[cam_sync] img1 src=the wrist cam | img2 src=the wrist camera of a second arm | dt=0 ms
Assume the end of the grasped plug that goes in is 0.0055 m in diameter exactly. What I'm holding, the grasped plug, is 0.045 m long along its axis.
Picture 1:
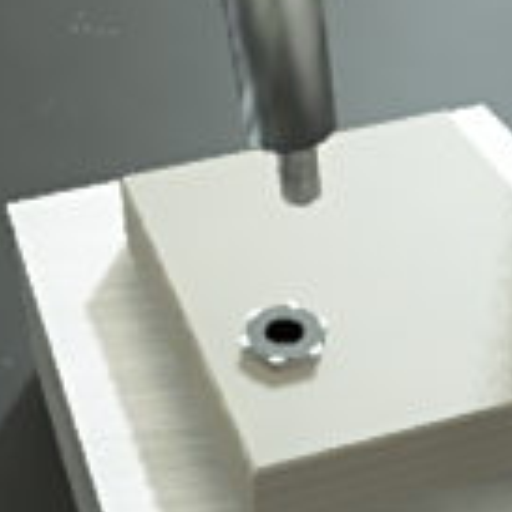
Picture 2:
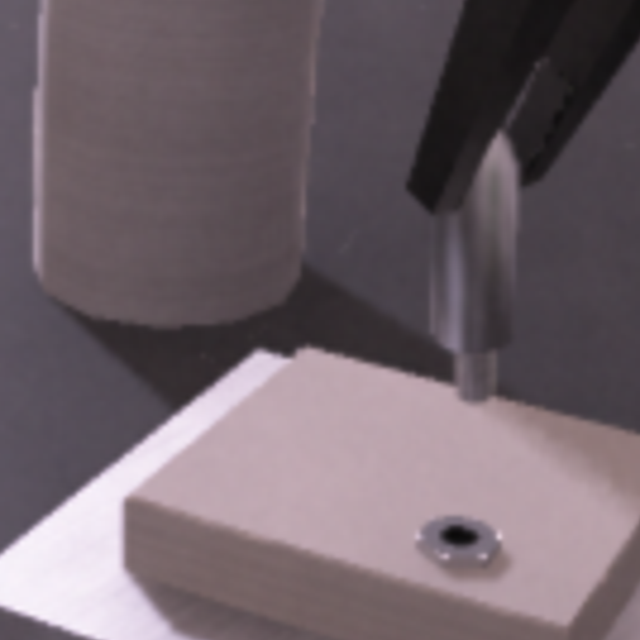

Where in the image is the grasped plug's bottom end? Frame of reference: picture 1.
(302, 198)
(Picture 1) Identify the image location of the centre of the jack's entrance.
(284, 331)
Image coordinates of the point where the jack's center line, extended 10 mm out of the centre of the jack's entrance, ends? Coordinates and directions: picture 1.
(284, 277)
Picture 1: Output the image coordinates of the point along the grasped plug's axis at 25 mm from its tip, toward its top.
(276, 27)
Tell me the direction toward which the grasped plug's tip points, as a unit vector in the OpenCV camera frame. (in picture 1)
[0.17, 0.76, 0.63]
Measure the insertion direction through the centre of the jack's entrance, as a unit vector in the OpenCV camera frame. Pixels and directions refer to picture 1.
[0.04, 0.76, 0.64]
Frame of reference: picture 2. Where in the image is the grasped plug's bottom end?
(474, 397)
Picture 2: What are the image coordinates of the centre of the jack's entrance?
(459, 536)
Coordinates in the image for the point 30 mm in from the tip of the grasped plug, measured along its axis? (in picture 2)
(474, 213)
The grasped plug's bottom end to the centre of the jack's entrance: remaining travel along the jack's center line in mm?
22.0 mm
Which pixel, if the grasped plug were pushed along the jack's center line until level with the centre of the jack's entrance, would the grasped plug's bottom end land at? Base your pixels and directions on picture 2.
(462, 526)
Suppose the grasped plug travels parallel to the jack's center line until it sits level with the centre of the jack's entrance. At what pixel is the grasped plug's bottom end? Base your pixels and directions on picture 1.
(301, 324)
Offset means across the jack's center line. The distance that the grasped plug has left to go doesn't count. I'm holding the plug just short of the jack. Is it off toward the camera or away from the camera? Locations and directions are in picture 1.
It's off away from the camera.
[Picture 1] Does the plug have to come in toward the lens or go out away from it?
in
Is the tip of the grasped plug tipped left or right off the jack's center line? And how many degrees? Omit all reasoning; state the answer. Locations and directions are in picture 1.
right, 8°
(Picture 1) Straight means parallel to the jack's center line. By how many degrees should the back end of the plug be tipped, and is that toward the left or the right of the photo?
8°, toward the right.
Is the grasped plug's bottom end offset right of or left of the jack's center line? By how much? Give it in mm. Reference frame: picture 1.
right, 2.4 mm
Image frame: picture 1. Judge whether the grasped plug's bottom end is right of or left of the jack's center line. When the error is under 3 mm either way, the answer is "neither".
neither
